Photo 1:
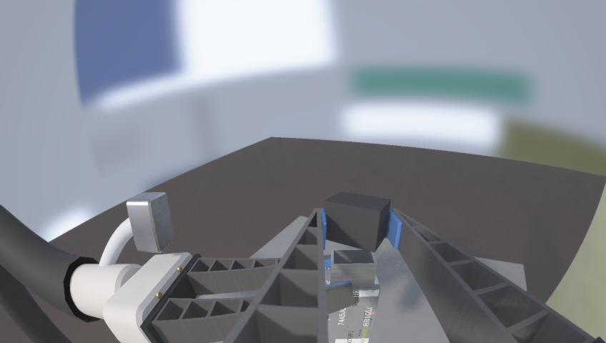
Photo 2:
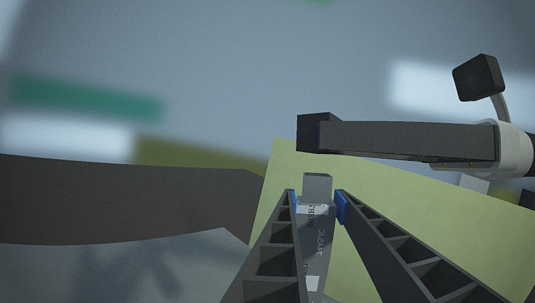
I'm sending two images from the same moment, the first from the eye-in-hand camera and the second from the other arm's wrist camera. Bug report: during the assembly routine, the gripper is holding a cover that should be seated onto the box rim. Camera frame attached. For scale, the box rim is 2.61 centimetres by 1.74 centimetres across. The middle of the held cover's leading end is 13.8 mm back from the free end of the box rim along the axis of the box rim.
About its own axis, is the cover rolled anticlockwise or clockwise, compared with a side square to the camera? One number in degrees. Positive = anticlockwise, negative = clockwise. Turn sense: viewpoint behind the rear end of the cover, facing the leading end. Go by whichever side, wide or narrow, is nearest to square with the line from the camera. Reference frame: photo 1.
-20

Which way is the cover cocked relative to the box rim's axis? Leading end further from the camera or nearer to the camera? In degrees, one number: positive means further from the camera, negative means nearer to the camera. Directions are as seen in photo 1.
-1

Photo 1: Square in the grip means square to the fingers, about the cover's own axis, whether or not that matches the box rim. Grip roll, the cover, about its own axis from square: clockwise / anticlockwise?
Clockwise

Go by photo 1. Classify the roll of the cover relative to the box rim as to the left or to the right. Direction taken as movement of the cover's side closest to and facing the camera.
Left

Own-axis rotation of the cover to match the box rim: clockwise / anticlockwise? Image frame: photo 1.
Anticlockwise

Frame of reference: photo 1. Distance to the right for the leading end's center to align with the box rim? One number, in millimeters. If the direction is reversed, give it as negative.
-0.5

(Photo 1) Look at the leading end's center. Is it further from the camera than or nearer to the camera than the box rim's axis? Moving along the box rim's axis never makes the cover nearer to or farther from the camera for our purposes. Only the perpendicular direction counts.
Nearer

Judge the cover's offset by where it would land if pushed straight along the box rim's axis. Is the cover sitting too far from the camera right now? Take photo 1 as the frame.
No
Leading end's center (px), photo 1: (355, 237)
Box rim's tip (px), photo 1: (353, 256)
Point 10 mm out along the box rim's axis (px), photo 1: (354, 241)
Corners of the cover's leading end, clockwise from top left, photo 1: (322, 238), (339, 225), (386, 236), (374, 252)
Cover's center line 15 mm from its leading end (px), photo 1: (357, 212)
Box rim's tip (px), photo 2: (316, 174)
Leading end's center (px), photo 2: (322, 152)
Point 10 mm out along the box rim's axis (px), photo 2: (317, 158)
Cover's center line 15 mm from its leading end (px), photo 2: (322, 129)
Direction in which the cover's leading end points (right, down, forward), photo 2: [-0.05, 1.00, -0.05]
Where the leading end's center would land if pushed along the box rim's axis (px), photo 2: (320, 174)
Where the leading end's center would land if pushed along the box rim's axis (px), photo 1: (353, 258)
